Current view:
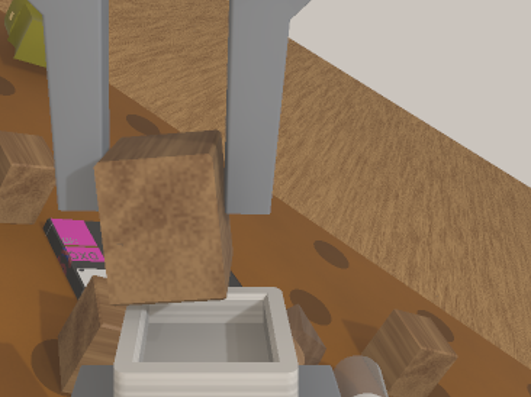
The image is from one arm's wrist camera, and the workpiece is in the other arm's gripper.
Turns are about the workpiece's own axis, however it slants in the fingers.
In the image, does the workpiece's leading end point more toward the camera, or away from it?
away
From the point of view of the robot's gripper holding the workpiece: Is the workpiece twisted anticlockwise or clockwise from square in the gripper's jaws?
clockwise
